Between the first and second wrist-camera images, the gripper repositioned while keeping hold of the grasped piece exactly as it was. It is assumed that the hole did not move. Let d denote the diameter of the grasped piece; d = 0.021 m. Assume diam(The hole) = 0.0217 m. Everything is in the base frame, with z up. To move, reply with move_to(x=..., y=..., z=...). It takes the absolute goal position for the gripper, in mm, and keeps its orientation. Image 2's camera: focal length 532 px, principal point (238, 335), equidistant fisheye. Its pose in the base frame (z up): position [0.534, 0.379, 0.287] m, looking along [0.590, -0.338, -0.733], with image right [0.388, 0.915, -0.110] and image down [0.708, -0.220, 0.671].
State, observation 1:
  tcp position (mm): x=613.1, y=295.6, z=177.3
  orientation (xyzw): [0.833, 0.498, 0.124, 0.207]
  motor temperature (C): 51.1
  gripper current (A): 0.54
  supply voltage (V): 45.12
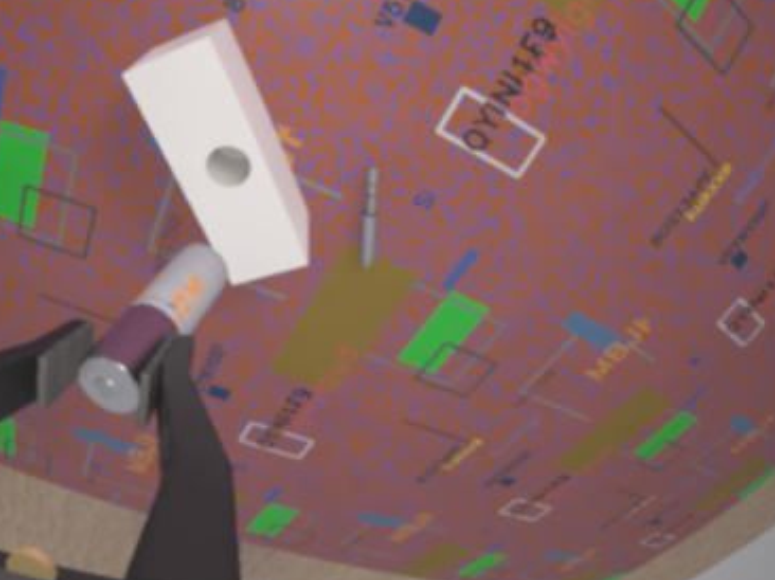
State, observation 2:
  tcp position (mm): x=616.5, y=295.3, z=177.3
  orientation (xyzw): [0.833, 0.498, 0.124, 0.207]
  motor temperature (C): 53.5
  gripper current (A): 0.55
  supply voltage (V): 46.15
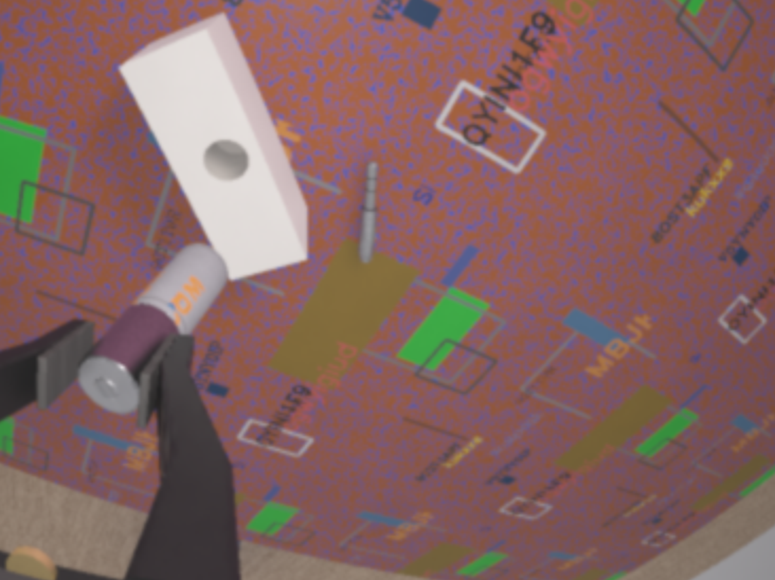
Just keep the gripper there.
move_to(x=616.5, y=295.3, z=177.3)
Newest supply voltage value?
46.15 V
